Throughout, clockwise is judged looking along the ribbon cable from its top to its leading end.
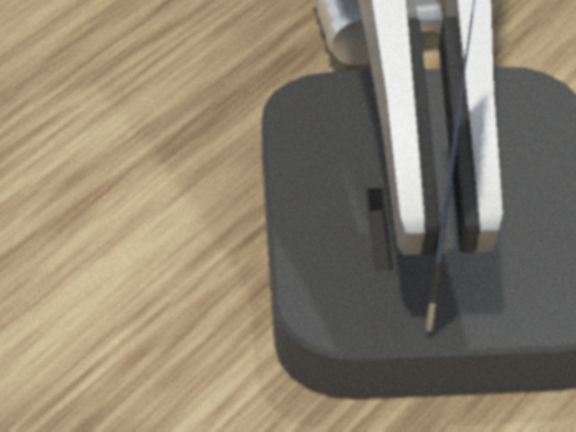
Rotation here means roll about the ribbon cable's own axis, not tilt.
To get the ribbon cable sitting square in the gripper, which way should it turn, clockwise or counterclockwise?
Counterclockwise
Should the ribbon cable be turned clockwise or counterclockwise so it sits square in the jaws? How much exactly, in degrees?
Counterclockwise, 12 degrees
